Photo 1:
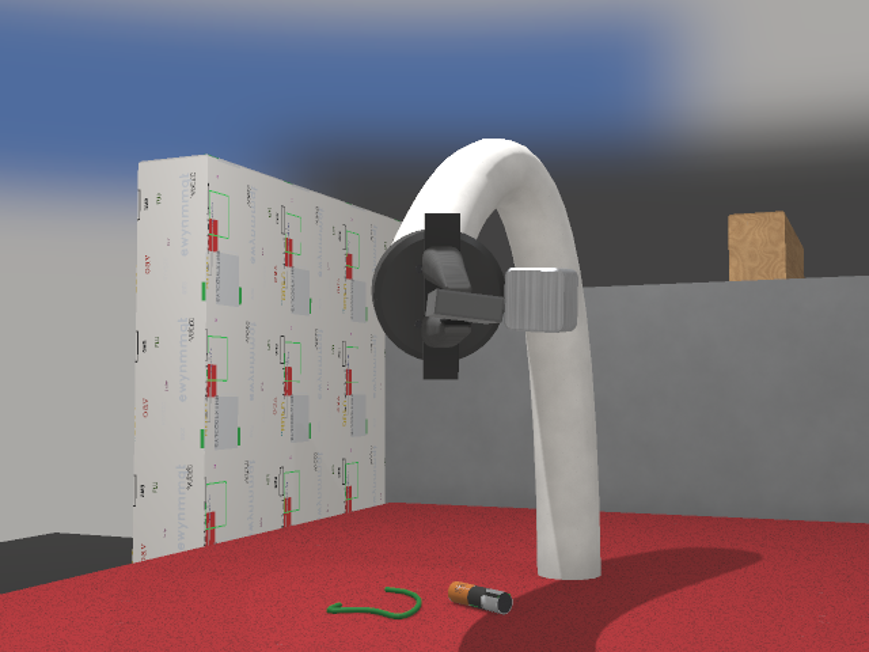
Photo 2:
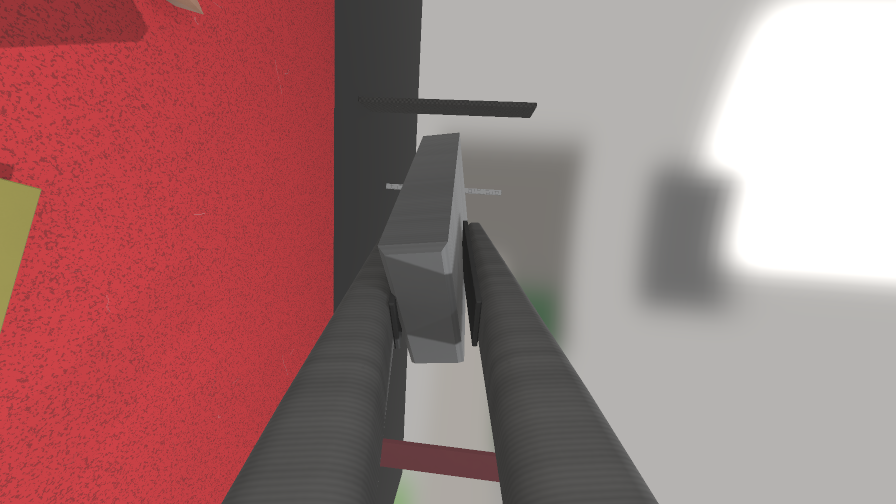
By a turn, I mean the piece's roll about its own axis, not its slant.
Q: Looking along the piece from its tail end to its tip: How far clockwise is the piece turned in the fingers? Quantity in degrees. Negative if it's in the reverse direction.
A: -7
